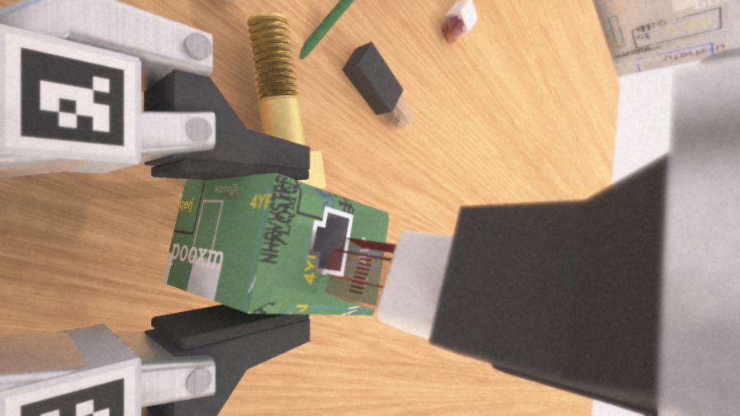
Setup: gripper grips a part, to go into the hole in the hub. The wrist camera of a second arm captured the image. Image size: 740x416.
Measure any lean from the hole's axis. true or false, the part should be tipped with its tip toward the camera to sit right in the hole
false
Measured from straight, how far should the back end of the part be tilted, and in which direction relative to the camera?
3°, toward the camera
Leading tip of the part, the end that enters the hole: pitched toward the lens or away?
Toward the lens
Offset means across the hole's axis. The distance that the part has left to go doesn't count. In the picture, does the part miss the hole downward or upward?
It misses downward in the picture.
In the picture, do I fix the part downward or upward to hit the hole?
Fix it upward in the picture.
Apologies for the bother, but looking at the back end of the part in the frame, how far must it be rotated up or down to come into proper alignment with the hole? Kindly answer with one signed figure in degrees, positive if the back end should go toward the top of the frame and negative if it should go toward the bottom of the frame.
+2°
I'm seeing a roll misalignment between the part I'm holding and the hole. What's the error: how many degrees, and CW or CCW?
13° CW
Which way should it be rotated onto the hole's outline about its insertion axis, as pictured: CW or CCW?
CCW
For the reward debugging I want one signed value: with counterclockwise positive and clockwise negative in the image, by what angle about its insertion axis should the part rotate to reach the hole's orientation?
13°
